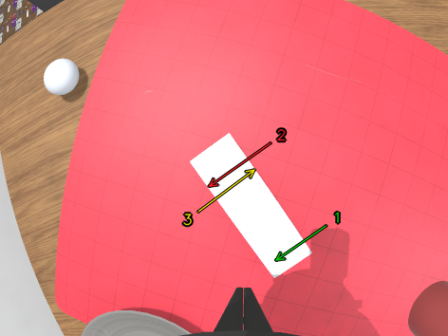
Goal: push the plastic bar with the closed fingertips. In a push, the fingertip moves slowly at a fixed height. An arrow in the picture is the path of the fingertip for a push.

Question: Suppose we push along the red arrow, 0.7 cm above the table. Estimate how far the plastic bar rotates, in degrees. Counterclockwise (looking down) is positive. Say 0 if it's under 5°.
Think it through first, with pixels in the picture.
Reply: The push goes from (270, 143) to (209, 186).
In the picture, it goes mostly left.
The center of mass is at (252, 207).
The push's line passes above the center of mass.
Pushing left, above the center of mass, turns it counterclockwise.
Answer: 34
